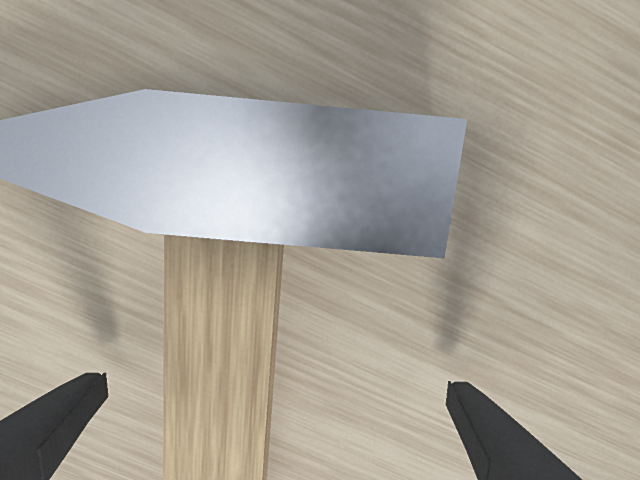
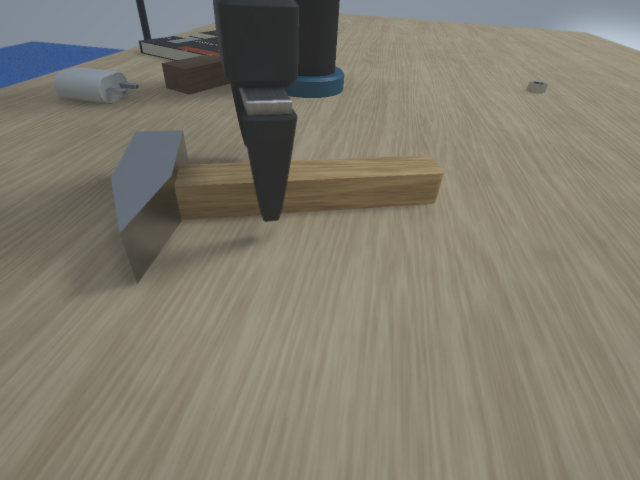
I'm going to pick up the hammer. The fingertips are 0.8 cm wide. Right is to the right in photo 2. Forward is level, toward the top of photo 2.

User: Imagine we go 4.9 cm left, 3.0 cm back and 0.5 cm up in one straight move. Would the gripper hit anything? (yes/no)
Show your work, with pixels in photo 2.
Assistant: Path of the gripper's tip: (258, 176) to (163, 188)
Height above the table: 1.1 cm to 1.6 cm
After 4.0 cm, a finger hits the hammer at (182, 130).
Answer: yes
